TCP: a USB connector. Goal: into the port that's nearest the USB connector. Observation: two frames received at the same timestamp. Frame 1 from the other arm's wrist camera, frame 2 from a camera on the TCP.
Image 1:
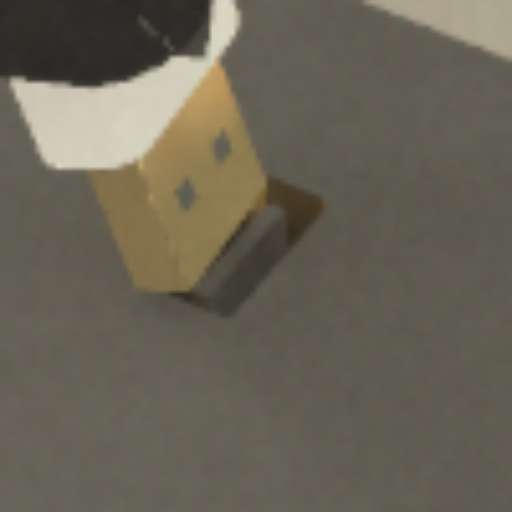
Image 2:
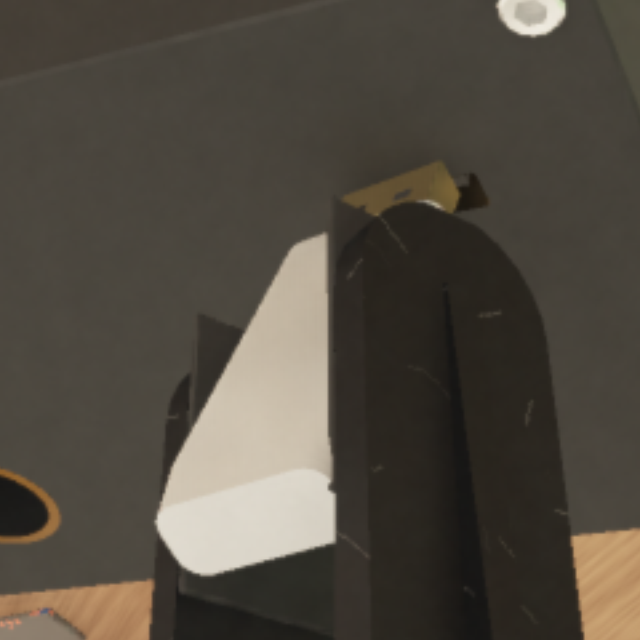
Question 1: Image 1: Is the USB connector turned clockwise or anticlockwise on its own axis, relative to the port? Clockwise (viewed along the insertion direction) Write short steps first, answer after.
Across its tip, its midline runs from (176, 237) to (231, 239)
Matched to the port, that would run from (178, 235) to (228, 242)
So it's rolled about 8° anticlockwise
Answer: Anticlockwise
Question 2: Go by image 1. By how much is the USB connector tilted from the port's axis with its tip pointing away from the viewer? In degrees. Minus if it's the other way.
-13
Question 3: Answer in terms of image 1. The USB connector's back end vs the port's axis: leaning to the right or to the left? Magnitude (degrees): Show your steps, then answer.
Tip at (203, 238)
10 mm back along its center line: (154, 118)
If it were straight, that would be at (191, 131)
The difference has a component of 35.6 px to the left
At about 15.11 px/mm, that's 35.6 / 15.11 = 2.4 mm
Its back end leans asin(2.4 / 10) = 14° that way, so its tip points to the right
Answer: 14° left
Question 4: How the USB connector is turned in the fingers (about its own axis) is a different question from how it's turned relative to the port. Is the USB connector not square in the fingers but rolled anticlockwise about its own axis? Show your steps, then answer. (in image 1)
Across its tip, its midline runs from (176, 237) to (231, 239)
Square in the fingers, that would run from (172, 245) to (234, 232)
So it's rolled about 21° clockwise
Answer: No
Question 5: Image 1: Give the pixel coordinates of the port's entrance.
(248, 246)
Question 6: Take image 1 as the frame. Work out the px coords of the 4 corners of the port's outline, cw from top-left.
(267, 174), (331, 201), (228, 320), (163, 292)
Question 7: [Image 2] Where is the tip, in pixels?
(401, 195)
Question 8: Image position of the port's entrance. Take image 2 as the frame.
(426, 199)
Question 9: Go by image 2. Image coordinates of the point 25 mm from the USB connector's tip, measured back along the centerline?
(344, 322)
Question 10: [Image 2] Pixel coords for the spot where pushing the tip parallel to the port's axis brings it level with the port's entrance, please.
(402, 187)
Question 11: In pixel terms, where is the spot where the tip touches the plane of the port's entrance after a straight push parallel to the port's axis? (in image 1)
(204, 250)
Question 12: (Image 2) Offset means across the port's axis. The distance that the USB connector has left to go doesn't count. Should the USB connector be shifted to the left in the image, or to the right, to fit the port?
It should be shifted to the right.
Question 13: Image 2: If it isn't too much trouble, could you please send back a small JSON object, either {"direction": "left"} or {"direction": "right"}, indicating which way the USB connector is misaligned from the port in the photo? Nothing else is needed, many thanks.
{"direction": "left"}
